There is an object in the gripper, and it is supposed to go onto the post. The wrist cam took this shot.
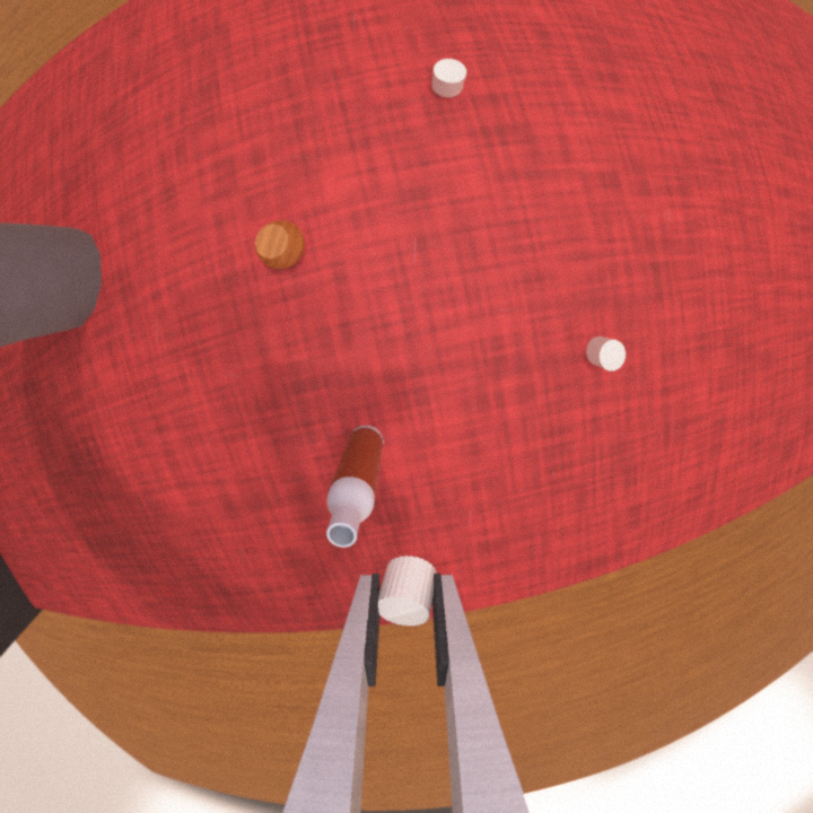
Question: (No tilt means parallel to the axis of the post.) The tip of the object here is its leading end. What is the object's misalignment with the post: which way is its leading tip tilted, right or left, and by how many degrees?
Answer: Right, 10 degrees

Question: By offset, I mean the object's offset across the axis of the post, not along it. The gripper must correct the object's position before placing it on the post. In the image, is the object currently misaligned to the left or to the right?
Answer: To the right

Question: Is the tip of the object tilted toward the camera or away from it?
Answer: toward

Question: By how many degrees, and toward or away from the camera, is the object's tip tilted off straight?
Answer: 13 degrees, toward the camera.

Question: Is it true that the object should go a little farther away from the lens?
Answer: No

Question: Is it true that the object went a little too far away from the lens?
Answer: Yes
